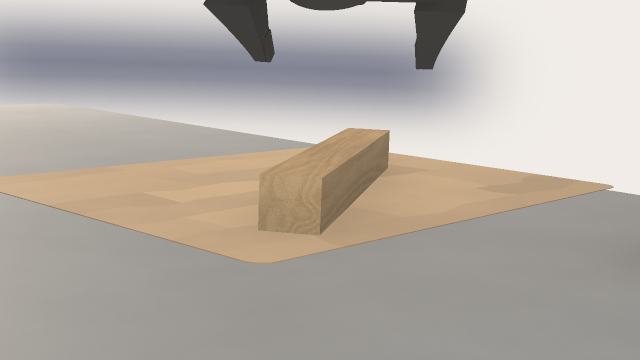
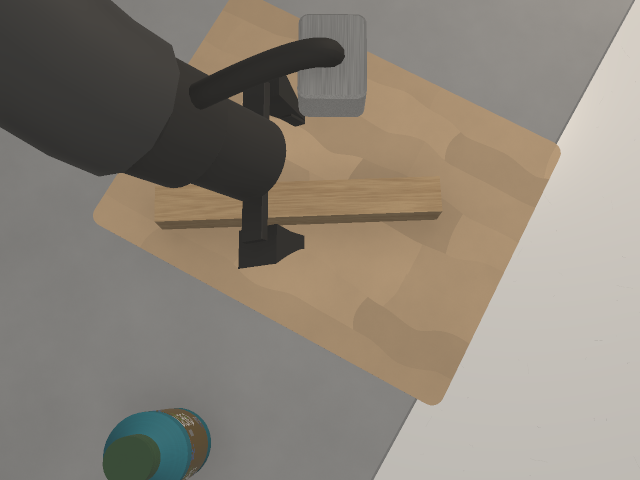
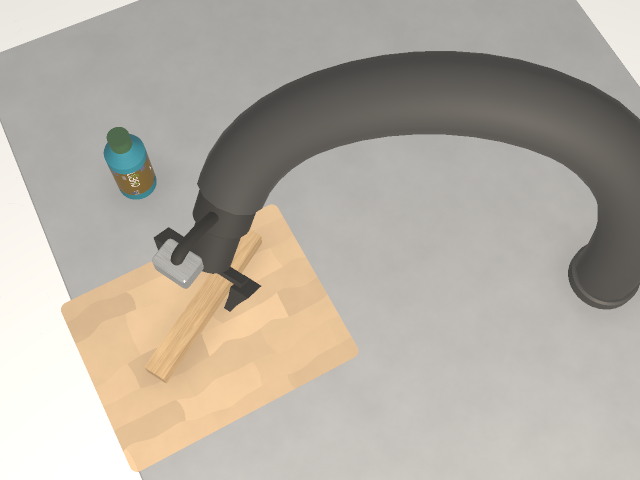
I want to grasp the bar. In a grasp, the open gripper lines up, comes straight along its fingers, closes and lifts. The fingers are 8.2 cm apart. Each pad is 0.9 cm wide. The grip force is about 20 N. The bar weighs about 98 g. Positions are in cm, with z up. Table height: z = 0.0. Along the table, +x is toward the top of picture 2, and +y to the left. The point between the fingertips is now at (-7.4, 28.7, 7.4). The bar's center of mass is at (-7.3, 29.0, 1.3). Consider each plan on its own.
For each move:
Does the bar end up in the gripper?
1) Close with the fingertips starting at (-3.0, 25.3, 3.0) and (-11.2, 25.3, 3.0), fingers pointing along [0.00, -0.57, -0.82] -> No
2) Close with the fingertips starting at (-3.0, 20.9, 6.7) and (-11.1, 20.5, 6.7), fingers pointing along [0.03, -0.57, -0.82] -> No
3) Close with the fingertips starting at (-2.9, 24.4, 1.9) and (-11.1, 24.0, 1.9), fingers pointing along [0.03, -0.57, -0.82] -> Yes
